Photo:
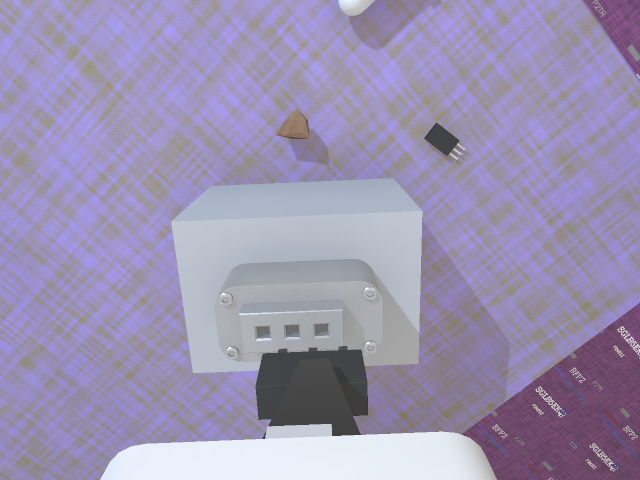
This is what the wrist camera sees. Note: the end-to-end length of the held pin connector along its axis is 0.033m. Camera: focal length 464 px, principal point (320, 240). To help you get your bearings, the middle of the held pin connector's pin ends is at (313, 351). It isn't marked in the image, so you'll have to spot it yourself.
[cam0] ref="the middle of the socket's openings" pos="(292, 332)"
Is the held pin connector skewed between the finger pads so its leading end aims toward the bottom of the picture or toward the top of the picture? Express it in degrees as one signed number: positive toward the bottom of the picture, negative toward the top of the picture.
2
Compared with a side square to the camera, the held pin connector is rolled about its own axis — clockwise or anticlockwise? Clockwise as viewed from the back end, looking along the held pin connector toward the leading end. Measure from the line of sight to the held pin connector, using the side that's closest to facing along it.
anticlockwise
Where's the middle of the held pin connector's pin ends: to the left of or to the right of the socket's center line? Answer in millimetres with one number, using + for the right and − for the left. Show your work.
Leading end at (313, 351), socket at (292, 332)
Gap along the axis ≈ 5.8 mm
Pushed straight in, it lands at (313, 344)
Its miss has a component of 21.3 px to the right
Scale that way ≈ 2.43 px/mm
Offset = 21.3 / 2.43 = 8.8 mm
Answer: 8.8
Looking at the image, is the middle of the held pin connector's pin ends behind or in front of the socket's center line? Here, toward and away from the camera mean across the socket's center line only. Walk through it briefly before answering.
Leading end at (313, 351), socket at (292, 332)
Gap along the axis ≈ 5.8 mm
Pushed straight in, it lands at (313, 344)
Its miss has a component of 11.0 px away from the viewer
Scale that way ≈ 2.16 px/mm
Offset = 11.0 / 2.16 = 5.1 mm
Answer: behind
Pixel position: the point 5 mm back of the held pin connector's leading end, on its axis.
(312, 357)
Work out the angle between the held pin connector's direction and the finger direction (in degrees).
2
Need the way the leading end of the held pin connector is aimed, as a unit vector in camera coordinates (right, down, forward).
[-0.01, -0.27, 0.96]
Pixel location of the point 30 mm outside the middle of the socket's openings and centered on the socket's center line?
(288, 374)
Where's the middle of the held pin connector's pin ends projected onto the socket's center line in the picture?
(291, 339)
